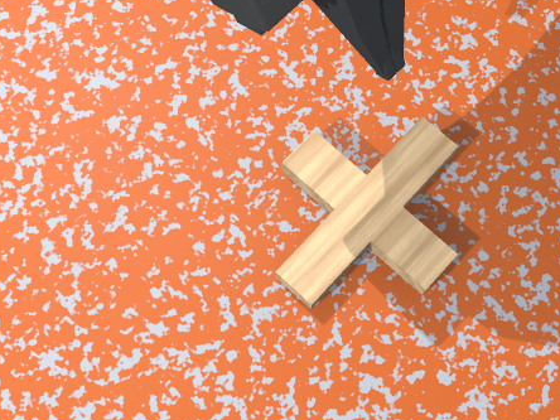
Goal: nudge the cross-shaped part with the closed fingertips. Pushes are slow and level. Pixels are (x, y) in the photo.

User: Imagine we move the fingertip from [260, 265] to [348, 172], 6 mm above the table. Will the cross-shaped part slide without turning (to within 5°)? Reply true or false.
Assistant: false
